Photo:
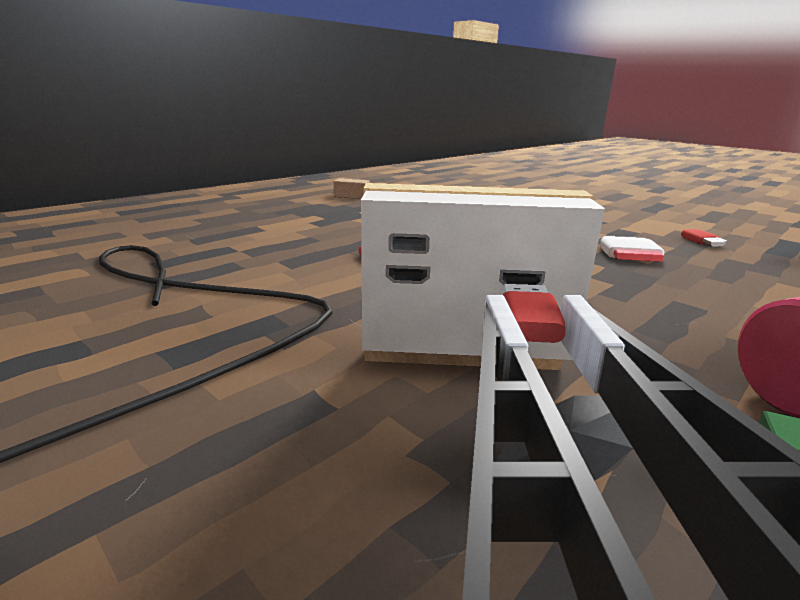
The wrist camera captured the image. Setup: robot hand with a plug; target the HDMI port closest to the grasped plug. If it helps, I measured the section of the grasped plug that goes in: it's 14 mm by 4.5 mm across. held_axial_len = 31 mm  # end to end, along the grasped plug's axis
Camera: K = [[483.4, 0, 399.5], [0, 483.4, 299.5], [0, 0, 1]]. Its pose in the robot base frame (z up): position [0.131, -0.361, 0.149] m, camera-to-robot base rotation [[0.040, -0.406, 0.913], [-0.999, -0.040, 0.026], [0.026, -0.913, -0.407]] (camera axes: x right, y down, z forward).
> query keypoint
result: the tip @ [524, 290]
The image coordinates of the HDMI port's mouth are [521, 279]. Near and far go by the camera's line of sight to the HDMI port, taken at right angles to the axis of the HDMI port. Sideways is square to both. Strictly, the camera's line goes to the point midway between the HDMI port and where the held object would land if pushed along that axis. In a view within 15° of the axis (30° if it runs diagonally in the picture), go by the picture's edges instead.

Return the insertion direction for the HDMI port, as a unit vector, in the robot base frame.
[1.00, -0.01, 0.00]

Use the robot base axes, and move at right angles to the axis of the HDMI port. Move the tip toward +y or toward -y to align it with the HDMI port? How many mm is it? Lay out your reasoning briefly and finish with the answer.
Move to the right ≈ 1.0 mm, along [-0.01, -0.86, 0.51]
Move away from the viewer ≈ 0.2 mm, along [0.00, -0.51, -0.86]
y: 1.0 × -0.86 + 0.2 × -0.51 = -1.0 mm
So: -y, 1.0 mm

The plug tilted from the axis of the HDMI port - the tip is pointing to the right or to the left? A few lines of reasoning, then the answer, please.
Tip at [524, 290]
30 mm back along its center line: [536, 330]
If it were straight, that would be at [543, 329]
The difference has a component of 6.7 px to the left
At about 3.46 px/mm, that's 6.7 / 3.46 = 1.9 mm
Its tail end leans asin(1.9 / 30) = 4° that way, so its tip points to the right
So: right

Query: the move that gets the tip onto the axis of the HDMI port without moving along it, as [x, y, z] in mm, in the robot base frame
[0.0, -0.9, 0.3]

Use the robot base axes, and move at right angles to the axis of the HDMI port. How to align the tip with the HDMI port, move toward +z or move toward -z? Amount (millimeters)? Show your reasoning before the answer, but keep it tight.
Move to the right ≈ 1.0 mm, along [-0.01, -0.86, 0.51]
Move away from the viewer ≈ 0.2 mm, along [0.00, -0.51, -0.86]
z: 1.0 × 0.51 + 0.2 × -0.86 = 0.3 mm
So: +z, 0.3 mm

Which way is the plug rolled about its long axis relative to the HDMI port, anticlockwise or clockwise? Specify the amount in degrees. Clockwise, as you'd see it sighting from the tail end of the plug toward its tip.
anticlockwise, 2 deg
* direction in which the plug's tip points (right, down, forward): [0.11, -0.42, 0.90]
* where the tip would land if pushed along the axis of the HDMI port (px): [519, 280]
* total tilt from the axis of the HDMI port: 4 deg
